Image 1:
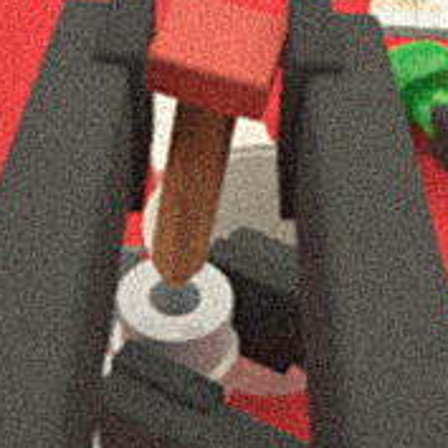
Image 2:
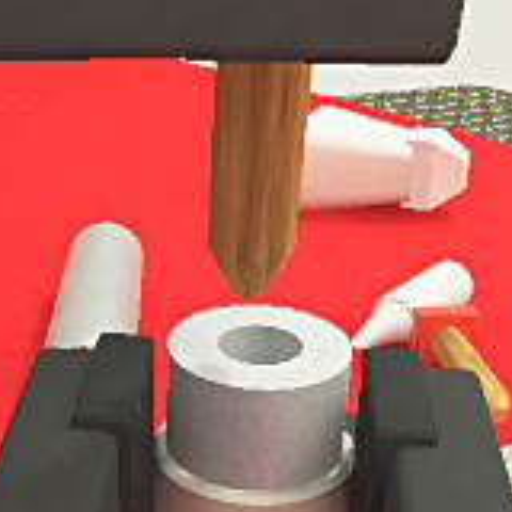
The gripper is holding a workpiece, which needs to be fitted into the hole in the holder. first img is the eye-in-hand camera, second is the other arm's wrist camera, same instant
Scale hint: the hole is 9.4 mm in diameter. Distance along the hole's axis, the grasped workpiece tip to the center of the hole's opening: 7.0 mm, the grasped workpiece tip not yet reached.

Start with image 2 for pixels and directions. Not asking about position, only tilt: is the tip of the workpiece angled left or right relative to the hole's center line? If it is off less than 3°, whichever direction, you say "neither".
neither
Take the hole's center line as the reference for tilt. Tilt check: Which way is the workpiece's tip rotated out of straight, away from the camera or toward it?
The tip is rotated 7.3° away from the camera.
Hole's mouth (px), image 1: x=175, y=296
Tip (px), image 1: x=173, y=278
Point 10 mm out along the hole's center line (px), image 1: x=175, y=258
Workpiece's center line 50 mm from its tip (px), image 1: x=220, y=41
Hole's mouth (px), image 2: x=260, y=344
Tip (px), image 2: x=246, y=287
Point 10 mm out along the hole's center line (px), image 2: x=265, y=258
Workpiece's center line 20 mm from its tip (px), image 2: x=260, y=110
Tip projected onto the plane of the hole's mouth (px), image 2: x=243, y=347
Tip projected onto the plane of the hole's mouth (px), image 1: x=173, y=305
